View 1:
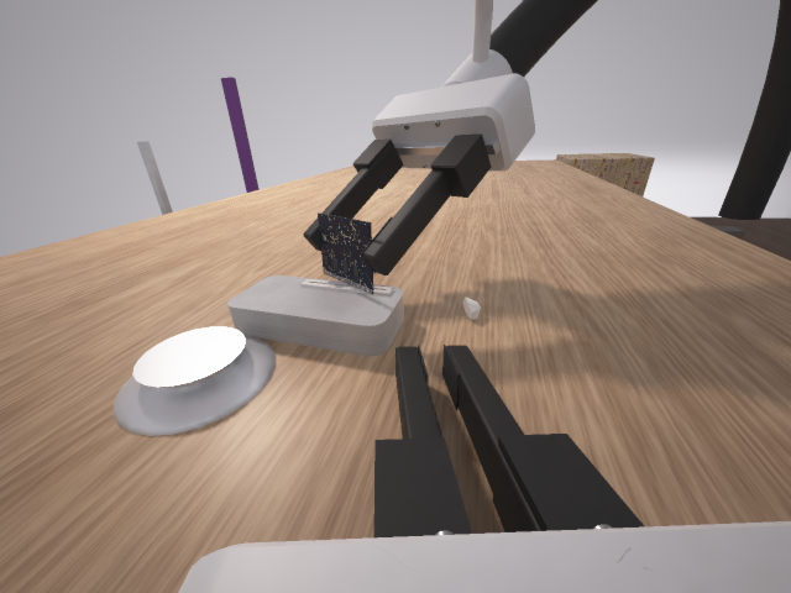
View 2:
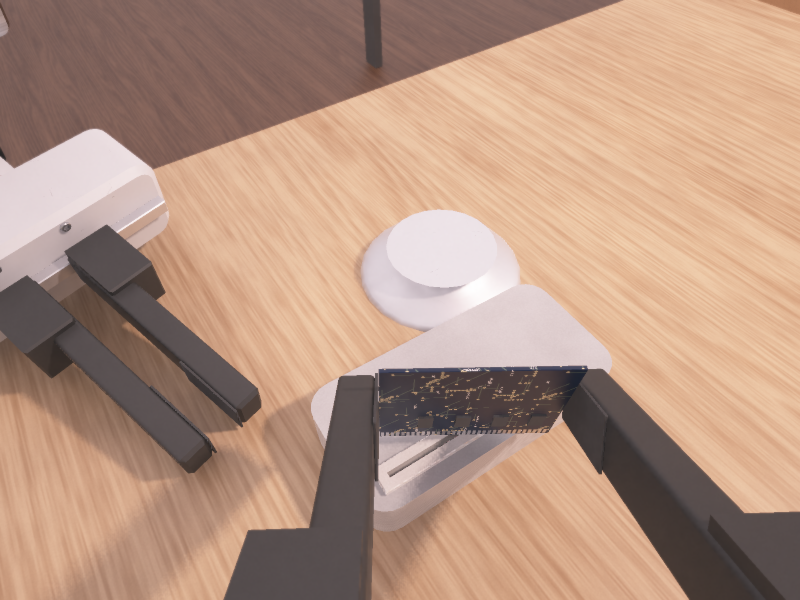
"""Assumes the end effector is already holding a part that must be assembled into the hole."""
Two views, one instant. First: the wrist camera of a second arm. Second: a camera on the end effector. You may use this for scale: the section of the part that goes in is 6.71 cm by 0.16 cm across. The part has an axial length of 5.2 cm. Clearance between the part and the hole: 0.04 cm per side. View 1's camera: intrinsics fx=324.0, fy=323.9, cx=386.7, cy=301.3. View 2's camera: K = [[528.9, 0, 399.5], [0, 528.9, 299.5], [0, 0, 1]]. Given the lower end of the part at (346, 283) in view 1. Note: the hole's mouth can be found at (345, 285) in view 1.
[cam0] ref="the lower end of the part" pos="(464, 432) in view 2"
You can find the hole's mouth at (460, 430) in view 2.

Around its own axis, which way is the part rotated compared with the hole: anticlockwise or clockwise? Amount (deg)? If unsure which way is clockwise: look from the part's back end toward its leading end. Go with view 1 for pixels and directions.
clockwise, 30°
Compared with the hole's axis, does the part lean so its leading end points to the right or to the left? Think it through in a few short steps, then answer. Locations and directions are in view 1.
Leading end at (346, 283)
50 mm back along its center line: (341, 219)
If it were straight, that would be at (339, 220)
The difference has a component of 2.2 px to the right
At about 1.37 px/mm, that's 2.2 / 1.37 = 1.6 mm
Its back end leans asin(1.6 / 50) = 2° that way, so its leading end points to the left
Answer: left
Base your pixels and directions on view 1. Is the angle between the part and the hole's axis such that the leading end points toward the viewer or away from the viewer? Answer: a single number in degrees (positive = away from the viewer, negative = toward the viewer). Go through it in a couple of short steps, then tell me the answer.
If it were straight, the part would be seen about 67° from end-on
It's seen about 70° from end-on
Its back end leans 70 - 67 = 3° away from the viewer, so its leading end points toward the viewer
Answer: -3
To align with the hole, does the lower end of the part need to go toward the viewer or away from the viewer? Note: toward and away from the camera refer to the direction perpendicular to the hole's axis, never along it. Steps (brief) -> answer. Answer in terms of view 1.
View 1: leading end at (346, 283), hole at (345, 285)
View 2: leading end at (464, 432), hole at (460, 430)
Let g be the gap along the axis, d the offset away from view 1's camera, and s the offset to the right in view 1
s ≈ 0.7 mm
In view 1 it looks 1.9 mm out along the axis: 0.91 g + 0.4 d = 1.9
In view 2 it looks 1.4 mm across the axis (right is positive): 0.95 d - 0.31 s = 1.4
Solving: g = 1.3 mm, d = 1.7 mm
Answer: toward
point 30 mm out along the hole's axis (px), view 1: (341, 249)
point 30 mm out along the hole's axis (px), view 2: (467, 392)
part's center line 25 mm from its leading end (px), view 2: (472, 405)
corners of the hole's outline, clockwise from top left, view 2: (388, 471), (522, 389), (526, 393), (391, 476)
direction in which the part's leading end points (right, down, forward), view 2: [-0.03, 0.59, 0.80]
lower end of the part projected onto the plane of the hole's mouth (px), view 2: (463, 434)
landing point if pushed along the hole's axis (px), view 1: (346, 284)
